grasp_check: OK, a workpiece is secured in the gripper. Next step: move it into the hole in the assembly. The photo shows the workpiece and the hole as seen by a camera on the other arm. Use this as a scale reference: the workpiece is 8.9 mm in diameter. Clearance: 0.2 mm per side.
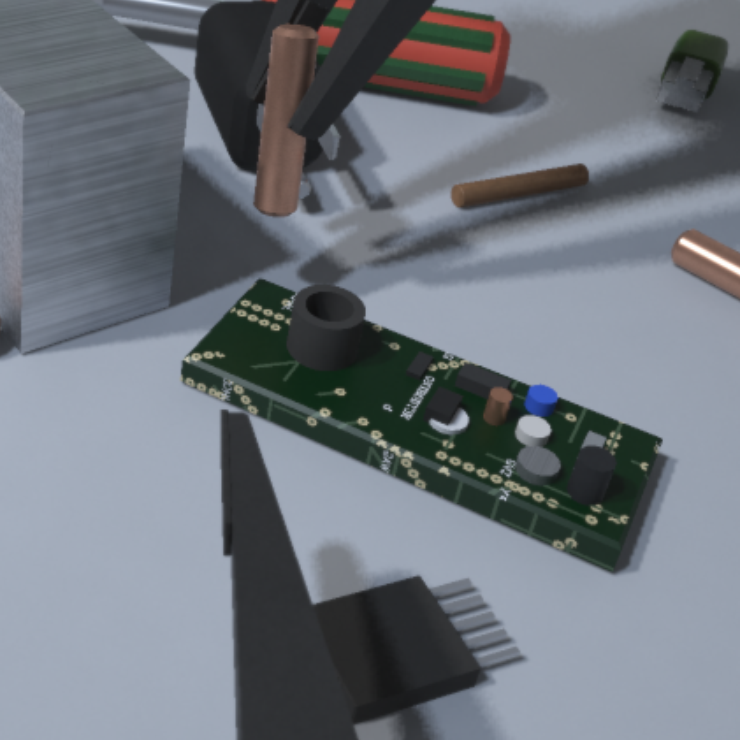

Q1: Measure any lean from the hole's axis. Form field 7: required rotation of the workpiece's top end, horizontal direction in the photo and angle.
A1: Right, 2°
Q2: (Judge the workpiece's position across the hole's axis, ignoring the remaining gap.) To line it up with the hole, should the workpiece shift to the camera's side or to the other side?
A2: the camera's side
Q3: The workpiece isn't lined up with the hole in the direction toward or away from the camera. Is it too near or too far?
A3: Too far
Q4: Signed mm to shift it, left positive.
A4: -13.5 mm
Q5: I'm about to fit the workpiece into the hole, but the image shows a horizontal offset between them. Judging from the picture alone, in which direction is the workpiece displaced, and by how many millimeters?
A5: Left, 13.5 mm.
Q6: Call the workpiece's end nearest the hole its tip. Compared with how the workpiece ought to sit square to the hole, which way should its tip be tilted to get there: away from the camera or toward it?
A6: Away from the camera
